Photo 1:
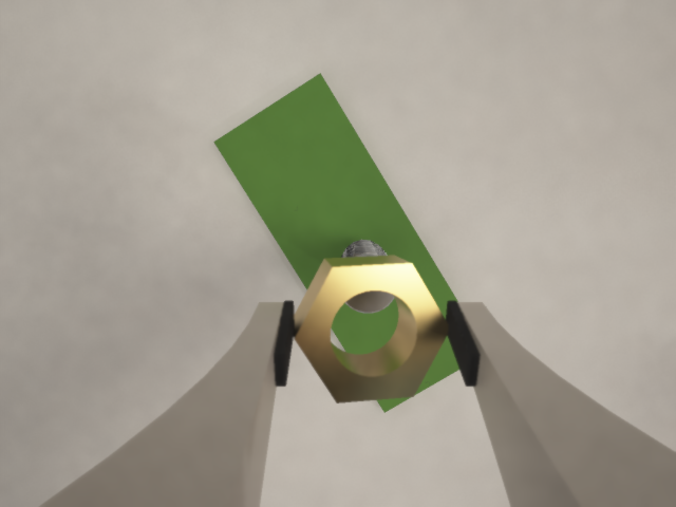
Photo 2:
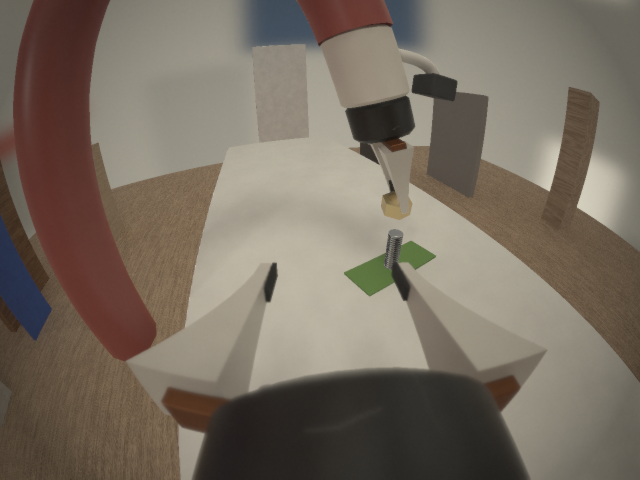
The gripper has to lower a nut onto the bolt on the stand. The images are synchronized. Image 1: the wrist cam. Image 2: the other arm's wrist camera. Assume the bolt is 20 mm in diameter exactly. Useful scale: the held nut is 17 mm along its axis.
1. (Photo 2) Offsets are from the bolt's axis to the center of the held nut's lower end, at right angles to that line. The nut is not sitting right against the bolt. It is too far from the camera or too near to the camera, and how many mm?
Too far from the camera, by 2 mm.
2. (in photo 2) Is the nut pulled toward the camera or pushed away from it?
pushed
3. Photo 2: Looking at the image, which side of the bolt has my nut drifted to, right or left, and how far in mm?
Left, 4 mm
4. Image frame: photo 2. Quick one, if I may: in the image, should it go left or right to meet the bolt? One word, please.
right
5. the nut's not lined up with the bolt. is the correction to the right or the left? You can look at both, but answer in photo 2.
to the right
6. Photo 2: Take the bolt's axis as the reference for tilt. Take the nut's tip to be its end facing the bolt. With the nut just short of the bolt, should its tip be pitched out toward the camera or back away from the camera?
Out toward the camera
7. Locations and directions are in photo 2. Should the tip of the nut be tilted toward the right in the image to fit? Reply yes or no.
yes
